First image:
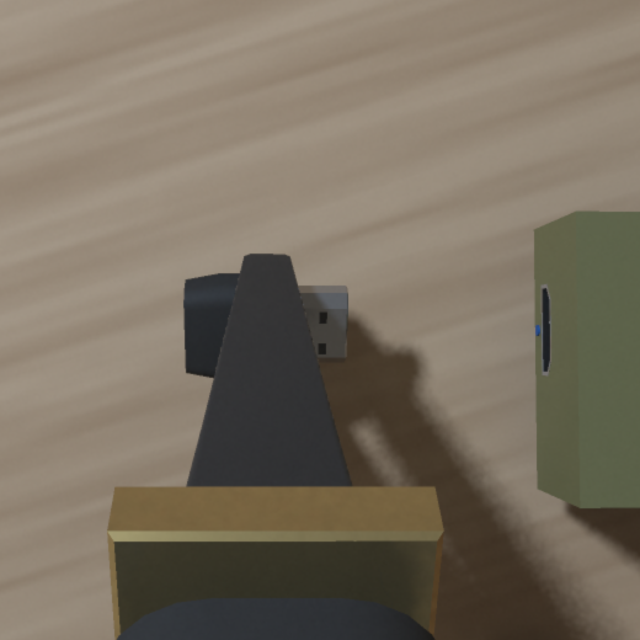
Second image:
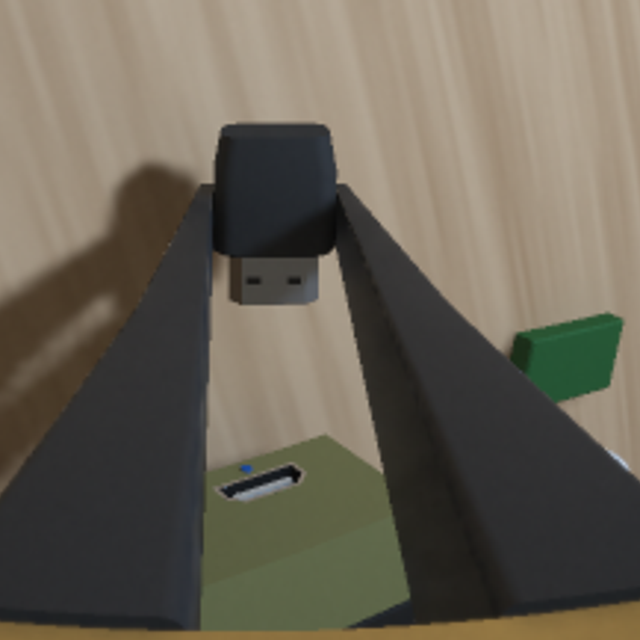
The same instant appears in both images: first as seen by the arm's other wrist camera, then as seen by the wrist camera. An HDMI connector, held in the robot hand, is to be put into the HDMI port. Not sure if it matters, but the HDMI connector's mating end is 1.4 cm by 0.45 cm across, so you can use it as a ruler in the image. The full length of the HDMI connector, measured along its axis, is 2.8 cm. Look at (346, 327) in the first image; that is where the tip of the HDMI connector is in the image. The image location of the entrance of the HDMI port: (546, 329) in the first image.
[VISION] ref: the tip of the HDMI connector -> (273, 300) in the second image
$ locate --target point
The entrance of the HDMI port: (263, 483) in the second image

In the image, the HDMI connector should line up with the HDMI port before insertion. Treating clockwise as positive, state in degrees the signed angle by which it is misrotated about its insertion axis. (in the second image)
+31°
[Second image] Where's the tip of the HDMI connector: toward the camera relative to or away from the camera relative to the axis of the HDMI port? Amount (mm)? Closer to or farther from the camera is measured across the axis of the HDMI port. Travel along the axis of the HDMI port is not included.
Toward, 0.4 mm
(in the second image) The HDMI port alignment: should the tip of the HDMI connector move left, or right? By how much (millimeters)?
Left, 0.9 mm
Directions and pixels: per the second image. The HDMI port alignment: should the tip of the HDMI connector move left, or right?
Left
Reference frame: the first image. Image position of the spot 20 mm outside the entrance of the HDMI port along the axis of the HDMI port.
(433, 329)
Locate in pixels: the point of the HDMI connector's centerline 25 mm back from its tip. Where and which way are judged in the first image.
(203, 326)
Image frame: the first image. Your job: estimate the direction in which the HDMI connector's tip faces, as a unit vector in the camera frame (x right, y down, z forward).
[1.00, 0.00, 0.02]
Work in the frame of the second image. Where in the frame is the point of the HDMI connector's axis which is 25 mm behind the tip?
(275, 149)
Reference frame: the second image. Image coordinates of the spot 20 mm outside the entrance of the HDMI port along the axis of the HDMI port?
(265, 383)
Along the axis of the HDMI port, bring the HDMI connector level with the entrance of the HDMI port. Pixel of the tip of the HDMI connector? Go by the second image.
(269, 485)
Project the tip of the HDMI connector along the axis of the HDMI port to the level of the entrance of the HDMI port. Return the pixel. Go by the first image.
(547, 326)
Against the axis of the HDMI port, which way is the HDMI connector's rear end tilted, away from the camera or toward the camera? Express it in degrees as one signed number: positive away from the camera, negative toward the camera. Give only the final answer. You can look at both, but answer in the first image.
1
